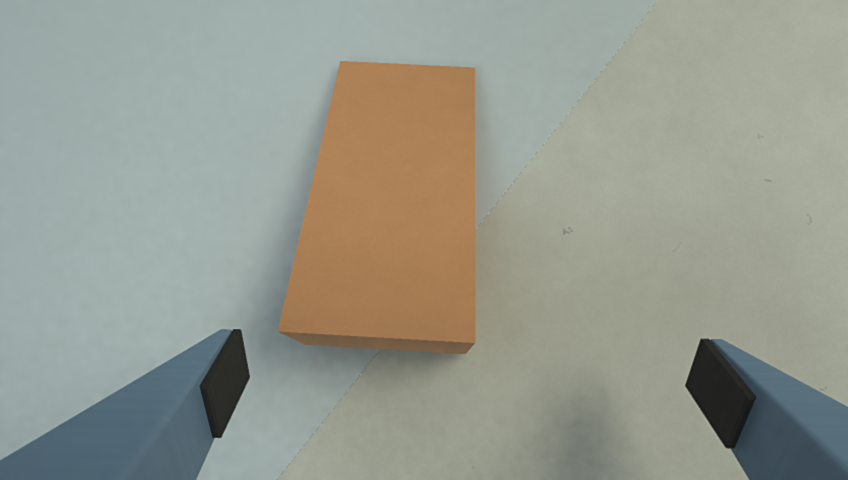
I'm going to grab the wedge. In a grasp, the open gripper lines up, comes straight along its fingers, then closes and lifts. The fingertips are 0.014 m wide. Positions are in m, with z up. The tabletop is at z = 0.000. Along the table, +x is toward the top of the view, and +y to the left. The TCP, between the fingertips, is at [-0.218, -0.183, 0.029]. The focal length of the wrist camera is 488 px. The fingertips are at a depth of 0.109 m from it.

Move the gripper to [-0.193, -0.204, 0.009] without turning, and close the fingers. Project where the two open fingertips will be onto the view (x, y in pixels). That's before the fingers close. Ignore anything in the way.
[356, 268] and [715, 275]

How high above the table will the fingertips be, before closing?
0.009 m

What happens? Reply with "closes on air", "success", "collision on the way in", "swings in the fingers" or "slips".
collision on the way in
